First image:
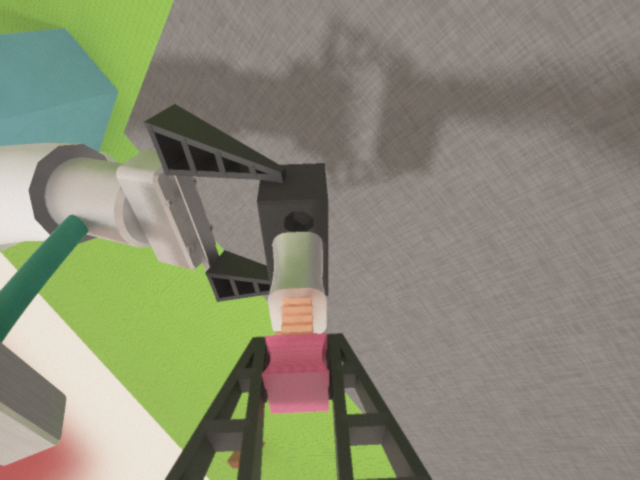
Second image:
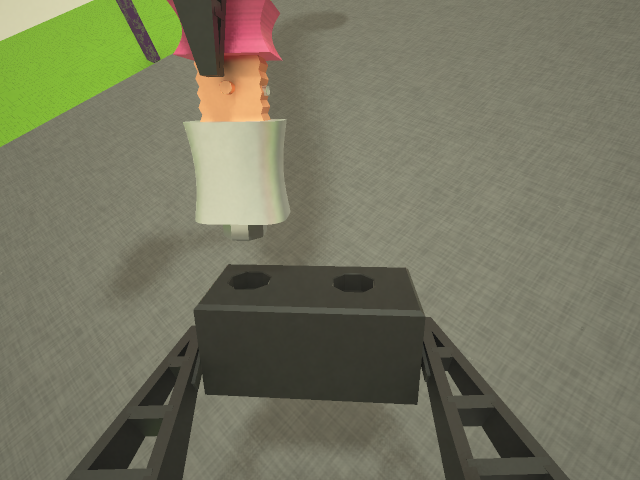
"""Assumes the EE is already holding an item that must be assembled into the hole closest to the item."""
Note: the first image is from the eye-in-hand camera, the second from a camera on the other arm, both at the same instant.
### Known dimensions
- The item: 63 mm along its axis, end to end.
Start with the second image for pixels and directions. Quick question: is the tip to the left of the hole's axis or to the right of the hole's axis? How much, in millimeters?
0.0 mm
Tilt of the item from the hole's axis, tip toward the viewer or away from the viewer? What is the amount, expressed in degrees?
0°
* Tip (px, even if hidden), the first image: (298, 247)
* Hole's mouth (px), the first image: (298, 223)
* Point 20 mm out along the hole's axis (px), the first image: (298, 253)
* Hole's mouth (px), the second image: (249, 279)
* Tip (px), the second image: (246, 234)
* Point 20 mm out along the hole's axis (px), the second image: (245, 222)
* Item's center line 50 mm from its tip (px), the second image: (232, 61)
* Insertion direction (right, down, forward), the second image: [0.01, 0.95, 0.32]
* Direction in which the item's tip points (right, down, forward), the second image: [0.01, 0.95, 0.32]
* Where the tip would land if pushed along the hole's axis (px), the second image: (249, 279)
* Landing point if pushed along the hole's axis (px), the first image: (298, 223)
